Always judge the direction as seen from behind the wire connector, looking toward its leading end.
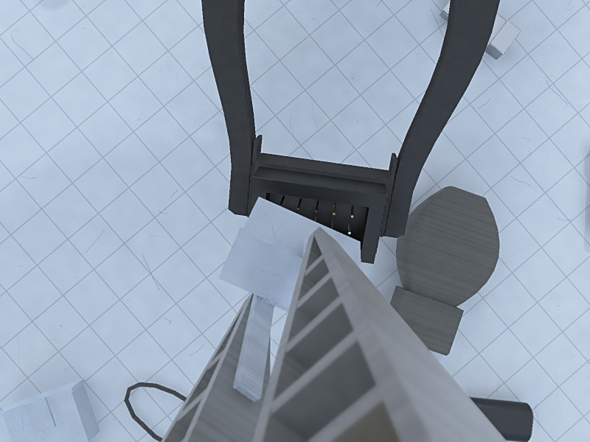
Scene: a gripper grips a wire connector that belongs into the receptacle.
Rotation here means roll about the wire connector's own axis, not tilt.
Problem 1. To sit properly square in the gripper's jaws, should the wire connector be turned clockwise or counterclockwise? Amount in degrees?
clockwise, 18 deg
